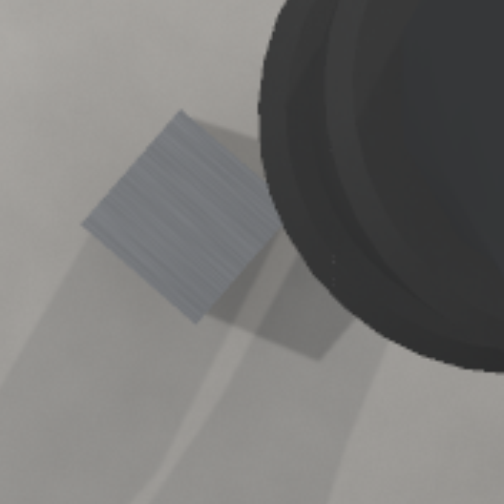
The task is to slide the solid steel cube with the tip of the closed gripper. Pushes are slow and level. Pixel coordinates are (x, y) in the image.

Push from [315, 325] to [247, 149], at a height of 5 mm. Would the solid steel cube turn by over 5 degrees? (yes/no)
yes

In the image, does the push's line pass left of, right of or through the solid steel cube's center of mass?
Right of it

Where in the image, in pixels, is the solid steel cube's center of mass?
[191, 215]
